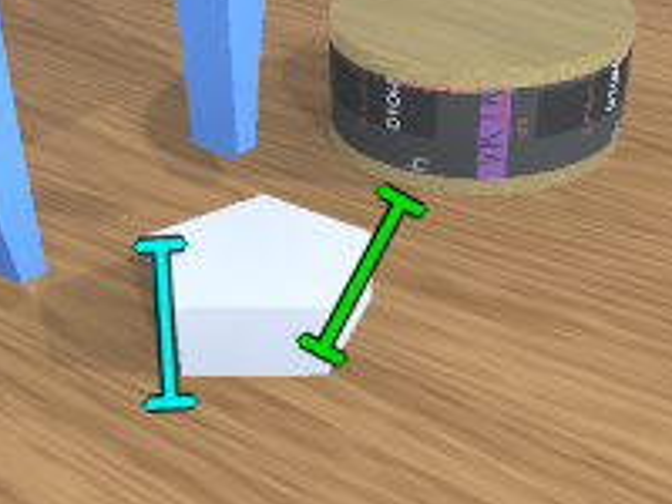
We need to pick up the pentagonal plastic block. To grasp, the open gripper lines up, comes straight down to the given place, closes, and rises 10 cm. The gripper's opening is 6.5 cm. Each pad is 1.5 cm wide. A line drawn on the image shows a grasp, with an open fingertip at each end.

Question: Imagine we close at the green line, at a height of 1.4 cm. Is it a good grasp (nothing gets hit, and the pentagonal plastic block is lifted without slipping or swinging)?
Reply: Yes.
